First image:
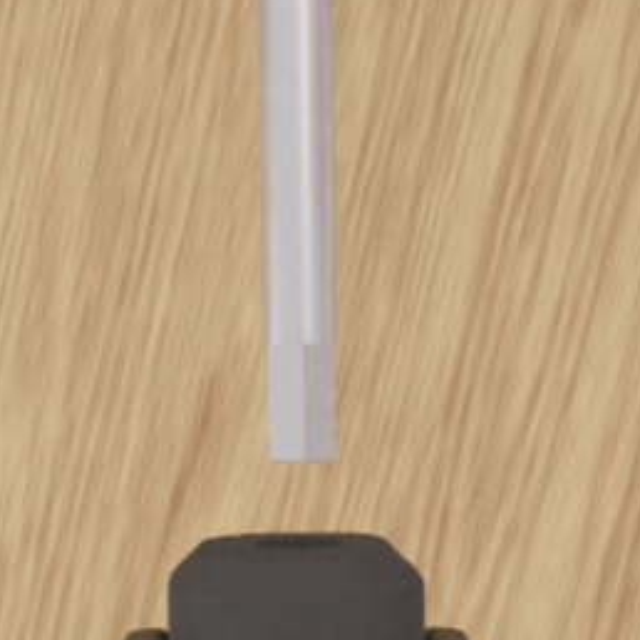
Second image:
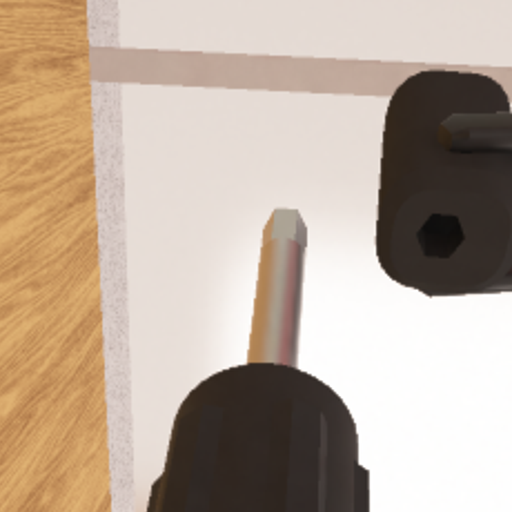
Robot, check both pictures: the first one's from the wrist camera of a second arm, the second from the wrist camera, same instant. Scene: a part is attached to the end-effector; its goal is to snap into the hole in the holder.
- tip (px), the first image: (301, 460)
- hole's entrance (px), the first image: (298, 543)
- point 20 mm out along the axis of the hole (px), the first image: (293, 262)
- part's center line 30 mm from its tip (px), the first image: (296, 94)
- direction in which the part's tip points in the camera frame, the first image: [0.02, 0.99, 0.17]
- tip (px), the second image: (285, 227)
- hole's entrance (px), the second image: (440, 236)
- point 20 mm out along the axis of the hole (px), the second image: (442, 305)
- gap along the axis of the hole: 4 mm
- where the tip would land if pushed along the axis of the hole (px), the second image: (288, 214)
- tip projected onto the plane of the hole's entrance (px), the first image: (302, 510)
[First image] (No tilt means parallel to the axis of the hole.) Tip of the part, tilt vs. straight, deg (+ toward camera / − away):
-3°
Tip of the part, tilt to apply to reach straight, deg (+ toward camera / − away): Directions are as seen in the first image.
3°
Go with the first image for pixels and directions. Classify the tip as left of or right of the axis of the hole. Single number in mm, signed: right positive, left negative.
0
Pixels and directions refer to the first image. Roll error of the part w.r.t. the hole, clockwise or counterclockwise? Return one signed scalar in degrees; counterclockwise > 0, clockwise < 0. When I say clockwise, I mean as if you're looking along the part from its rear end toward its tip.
2
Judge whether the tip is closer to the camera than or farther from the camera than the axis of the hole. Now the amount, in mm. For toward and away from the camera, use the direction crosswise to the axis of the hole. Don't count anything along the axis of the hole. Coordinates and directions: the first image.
farther, 22 mm
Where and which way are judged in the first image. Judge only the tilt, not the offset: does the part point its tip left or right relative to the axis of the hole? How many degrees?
0°
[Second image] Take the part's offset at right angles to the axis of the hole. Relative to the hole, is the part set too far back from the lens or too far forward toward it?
Too far forward toward the lens, 2 mm.
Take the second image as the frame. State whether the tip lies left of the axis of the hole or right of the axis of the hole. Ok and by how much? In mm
left, 22 mm
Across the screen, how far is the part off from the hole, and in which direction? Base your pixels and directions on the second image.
22 mm to the left
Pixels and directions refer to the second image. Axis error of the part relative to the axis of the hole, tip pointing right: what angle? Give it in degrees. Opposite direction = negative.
-3
